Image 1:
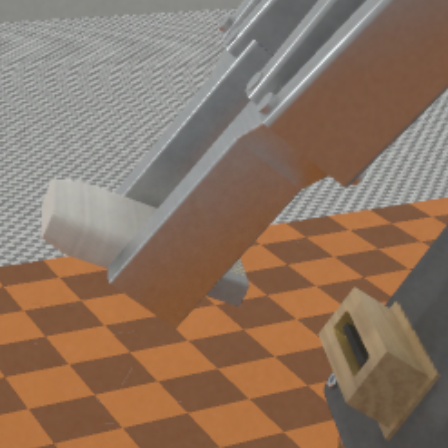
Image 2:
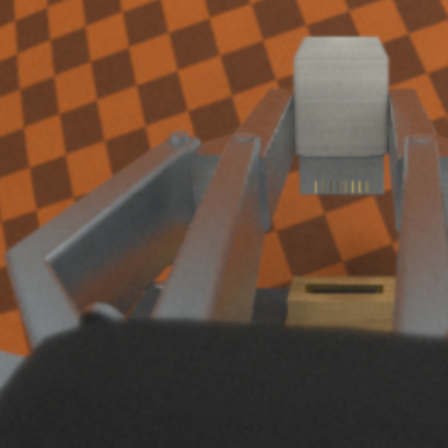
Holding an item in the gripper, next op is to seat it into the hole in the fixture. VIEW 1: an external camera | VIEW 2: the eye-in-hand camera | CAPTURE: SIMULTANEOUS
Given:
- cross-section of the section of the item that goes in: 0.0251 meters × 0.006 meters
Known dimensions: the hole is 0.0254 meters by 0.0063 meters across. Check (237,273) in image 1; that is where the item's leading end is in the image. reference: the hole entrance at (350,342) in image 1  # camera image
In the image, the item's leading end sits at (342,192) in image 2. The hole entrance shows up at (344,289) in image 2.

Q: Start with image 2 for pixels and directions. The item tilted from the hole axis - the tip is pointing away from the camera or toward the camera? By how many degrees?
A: Toward, 12°
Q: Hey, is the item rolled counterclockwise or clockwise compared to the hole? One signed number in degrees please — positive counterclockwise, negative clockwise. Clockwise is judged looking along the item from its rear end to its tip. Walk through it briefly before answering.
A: Across its tip, its midline runs from (300,192) to (384,192)
Matched to the hole, that would run from (300,192) to (384,192)
So it's rolled about 0°
Answer: 0
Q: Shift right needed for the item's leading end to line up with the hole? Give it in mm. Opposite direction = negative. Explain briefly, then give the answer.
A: Tip at (342,192), hole at (344,289)
Gap along the axis ≈ 33.6 mm
Pushed straight in, it lands at (344,289)
Its miss has a component of 0.0 px left
Scale that way ≈ 3.14 px/mm
Offset = 0.0 / 3.14 = 0.0 mm
Answer: 0.0
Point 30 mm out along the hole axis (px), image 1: (249,281)
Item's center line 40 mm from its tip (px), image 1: (74,217)
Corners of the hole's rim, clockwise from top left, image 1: (347,309), (370,357), (353,378), (332,328)
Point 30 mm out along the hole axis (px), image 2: (342,203)
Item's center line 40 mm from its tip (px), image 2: (340,59)
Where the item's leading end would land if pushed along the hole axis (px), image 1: (350,341)
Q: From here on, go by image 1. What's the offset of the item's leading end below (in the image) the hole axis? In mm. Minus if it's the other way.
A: -0.1
